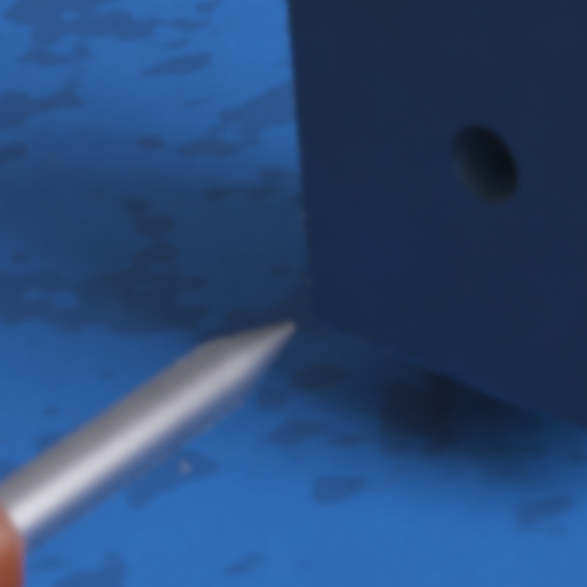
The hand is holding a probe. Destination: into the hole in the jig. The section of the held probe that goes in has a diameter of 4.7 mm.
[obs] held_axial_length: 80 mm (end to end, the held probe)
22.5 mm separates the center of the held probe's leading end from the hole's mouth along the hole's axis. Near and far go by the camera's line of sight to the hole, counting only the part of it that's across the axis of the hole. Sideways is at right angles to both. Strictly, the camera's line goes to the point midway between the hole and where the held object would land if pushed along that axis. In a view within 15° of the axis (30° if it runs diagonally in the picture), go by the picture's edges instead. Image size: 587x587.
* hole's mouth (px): [484, 164]
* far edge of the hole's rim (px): [459, 179]
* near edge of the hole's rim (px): [509, 148]
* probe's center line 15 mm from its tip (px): [137, 432]
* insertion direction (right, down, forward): [0.72, -0.37, 0.59]
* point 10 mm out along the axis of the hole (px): [394, 218]
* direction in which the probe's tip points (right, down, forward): [0.70, -0.41, 0.58]
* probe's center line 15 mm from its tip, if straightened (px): [134, 423]
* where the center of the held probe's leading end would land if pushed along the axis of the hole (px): [498, 197]
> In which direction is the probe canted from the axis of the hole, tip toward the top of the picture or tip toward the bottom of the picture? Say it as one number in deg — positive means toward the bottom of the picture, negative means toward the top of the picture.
-2
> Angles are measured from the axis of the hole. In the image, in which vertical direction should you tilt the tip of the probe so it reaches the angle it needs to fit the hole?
Down
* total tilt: 2 degrees
